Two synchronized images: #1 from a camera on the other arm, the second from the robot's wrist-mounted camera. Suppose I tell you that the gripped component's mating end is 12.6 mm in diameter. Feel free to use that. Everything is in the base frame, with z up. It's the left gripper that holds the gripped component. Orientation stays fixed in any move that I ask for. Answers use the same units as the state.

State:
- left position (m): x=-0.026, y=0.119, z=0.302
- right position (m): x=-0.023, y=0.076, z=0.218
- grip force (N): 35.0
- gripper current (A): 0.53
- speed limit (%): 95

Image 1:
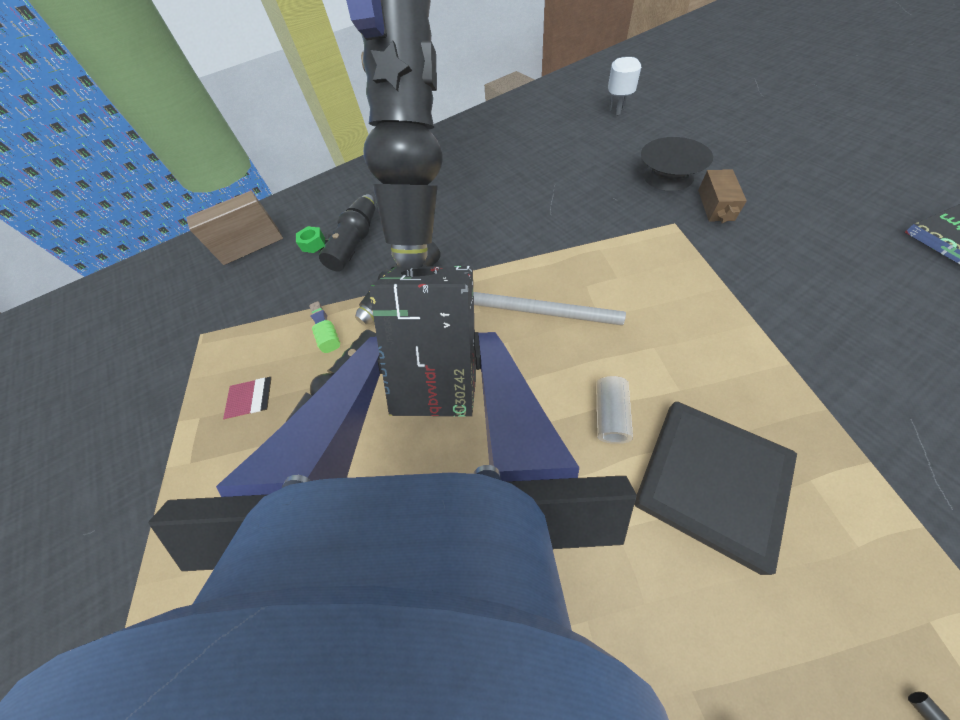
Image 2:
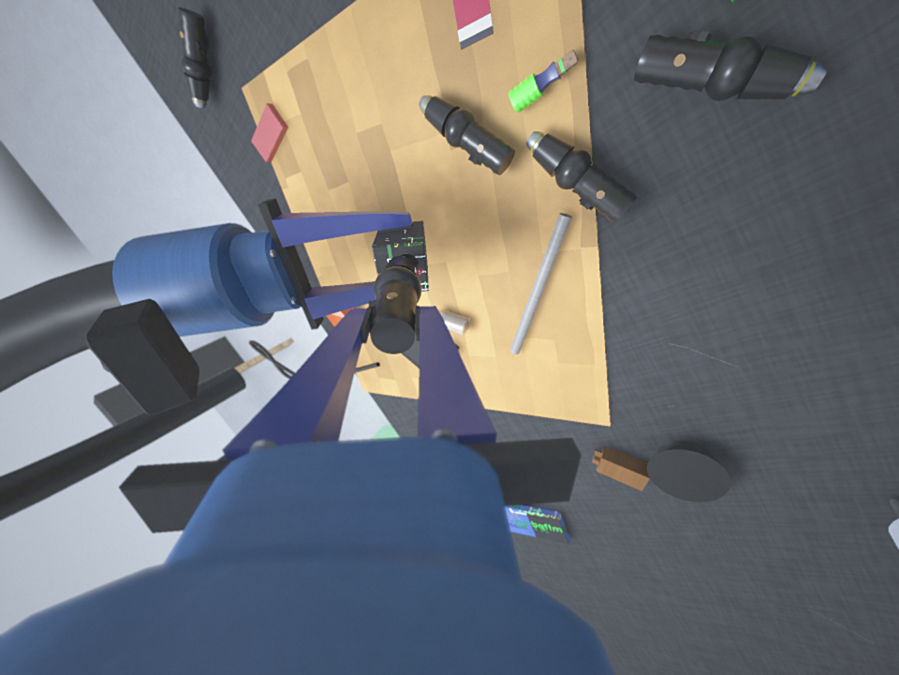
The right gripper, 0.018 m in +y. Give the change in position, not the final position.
x=0.000, y=0.018, z=0.000
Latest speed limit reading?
95%
